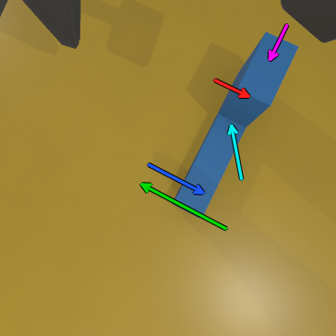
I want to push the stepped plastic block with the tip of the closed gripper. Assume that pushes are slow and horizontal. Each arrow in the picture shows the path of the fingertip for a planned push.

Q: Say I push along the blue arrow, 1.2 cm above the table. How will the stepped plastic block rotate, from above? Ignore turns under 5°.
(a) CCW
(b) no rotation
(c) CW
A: a
